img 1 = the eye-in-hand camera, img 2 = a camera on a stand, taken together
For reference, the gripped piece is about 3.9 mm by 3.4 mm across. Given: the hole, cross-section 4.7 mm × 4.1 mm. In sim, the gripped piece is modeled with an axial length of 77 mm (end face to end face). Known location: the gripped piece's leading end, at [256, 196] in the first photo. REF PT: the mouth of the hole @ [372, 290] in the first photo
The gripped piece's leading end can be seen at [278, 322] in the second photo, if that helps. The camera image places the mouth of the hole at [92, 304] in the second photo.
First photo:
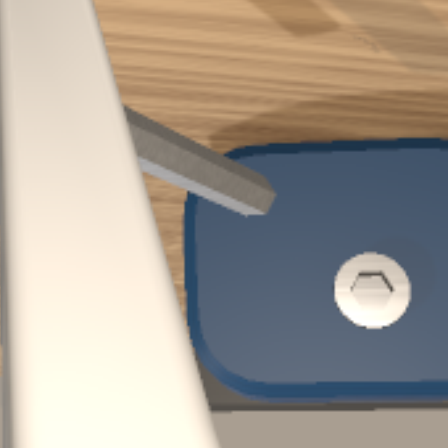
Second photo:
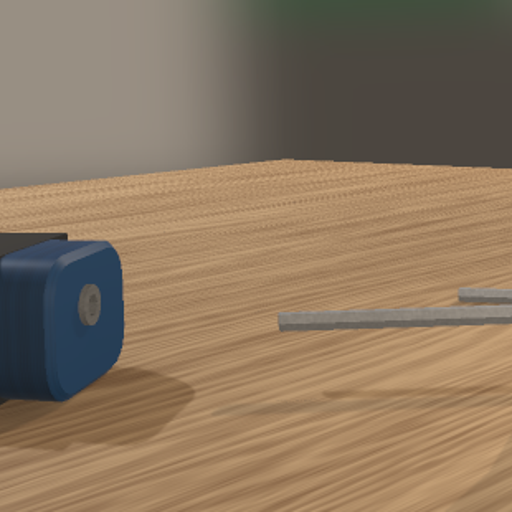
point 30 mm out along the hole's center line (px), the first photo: [380, 254]
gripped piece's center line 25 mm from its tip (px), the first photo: [156, 149]
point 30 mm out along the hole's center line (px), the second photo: [238, 308]
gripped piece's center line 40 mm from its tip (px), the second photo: [479, 315]
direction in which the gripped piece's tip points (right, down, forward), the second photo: [-1.00, 0.03, 0.00]
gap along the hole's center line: 35.1 mm
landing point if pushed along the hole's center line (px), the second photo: [114, 317]
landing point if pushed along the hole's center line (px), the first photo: [267, 247]
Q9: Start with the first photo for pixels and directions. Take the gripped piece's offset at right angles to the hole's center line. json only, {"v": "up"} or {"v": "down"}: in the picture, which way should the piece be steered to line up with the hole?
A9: {"v": "down"}
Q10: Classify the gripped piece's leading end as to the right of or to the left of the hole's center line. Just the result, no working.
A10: left
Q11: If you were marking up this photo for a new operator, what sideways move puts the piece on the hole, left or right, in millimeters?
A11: Right, 10.8 mm
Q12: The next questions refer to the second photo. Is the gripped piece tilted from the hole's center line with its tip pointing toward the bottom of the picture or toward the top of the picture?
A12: down
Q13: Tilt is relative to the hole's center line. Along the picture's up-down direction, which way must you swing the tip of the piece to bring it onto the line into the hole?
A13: Upward
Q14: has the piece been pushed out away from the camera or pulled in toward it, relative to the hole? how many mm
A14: pushed out away from the camera, 11.7 mm
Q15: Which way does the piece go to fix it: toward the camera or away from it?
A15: Toward the camera, 11.7 mm.
